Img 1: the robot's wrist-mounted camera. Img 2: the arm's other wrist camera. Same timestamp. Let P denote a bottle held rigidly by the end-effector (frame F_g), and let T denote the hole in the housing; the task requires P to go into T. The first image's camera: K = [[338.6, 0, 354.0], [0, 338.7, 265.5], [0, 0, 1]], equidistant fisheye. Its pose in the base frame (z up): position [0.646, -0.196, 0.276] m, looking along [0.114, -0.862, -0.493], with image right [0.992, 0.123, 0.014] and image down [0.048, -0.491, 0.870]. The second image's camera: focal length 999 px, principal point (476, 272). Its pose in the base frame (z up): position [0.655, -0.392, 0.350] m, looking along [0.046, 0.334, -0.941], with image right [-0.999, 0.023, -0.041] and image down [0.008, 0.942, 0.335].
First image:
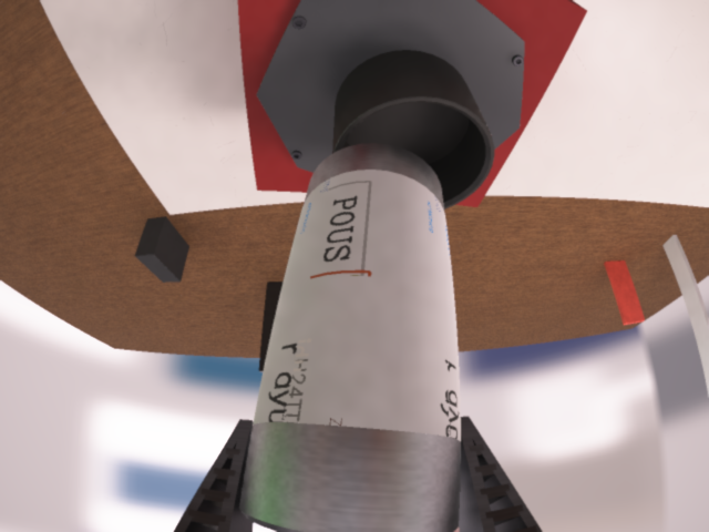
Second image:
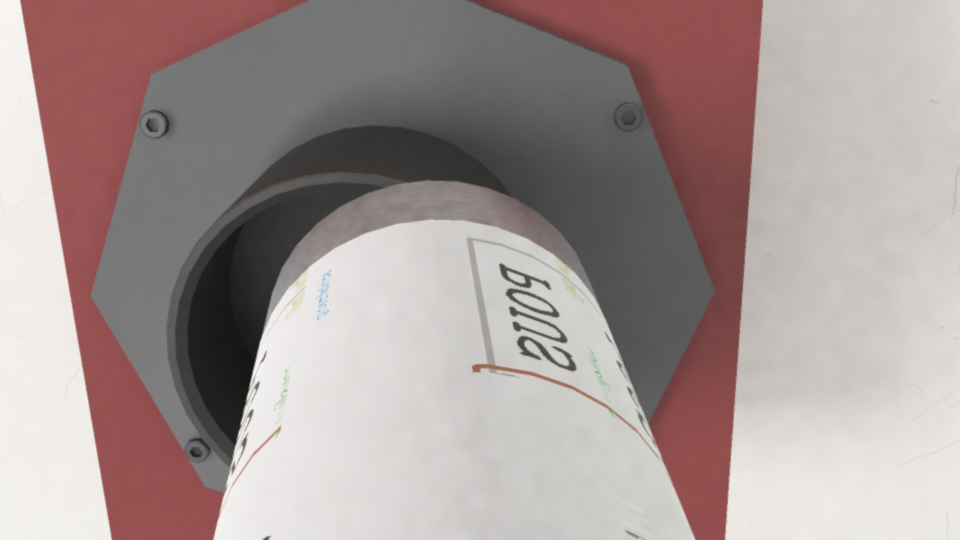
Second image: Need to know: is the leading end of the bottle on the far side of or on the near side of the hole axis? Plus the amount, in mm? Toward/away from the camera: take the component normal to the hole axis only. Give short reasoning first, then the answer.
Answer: The second image: leading end at (433, 329), hole at (353, 356)
The first image: leading end at (375, 196), hole at (415, 166)
Let g be the gap along the axis, d the offset away from the second image's camera, and s the offset to the right in the second image
s ≈ 14.1 mm
In the second image it looks -10.4 mm out along the axis: 0.44 g + 0.9 d - 0.07 s = -10.4
In the first image it looks 11.0 mm out along the axis: 0.7 g - 0.54 d - 0.46 s = 11.0
Solving: g = 12.3 mm, d = -16.5 mm
Answer: Near side, 16.5 mm

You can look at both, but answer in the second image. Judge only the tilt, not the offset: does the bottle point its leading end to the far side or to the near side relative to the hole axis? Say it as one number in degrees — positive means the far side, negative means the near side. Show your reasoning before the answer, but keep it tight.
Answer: Leading end at (433, 329)
50 mm back along its center line: (445, 488)
If it were straight, that would be at (406, 459)
The difference has a component of 19.3 px to the far side
At about 5.8 px/mm, that's 19.3 / 5.8 = 3.3 mm
Its tail end leans asin(3.3 / 50) = 4° that way, so its leading end points to the near side
Answer: -4

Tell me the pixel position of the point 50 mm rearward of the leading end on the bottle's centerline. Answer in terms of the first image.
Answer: (369, 283)

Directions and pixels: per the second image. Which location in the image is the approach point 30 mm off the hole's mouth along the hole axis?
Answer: (327, 424)

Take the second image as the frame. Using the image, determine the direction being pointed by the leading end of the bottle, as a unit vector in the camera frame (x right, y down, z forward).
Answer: [-0.08, -0.43, 0.90]

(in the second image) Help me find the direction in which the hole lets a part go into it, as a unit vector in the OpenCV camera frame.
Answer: [0.04, -0.33, 0.94]

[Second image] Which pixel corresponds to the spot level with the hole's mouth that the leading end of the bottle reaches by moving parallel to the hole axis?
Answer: (438, 306)

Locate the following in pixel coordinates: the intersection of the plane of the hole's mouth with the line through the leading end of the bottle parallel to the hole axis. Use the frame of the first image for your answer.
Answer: (373, 178)

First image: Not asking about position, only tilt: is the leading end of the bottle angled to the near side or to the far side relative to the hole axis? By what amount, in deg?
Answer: Far side, 8 degrees

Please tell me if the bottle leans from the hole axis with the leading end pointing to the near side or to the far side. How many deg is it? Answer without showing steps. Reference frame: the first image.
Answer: Far side, 8 degrees

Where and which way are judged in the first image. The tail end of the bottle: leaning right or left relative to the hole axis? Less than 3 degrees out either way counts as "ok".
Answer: Left

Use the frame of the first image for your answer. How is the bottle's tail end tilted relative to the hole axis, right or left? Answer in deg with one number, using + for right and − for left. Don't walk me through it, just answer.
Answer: -4
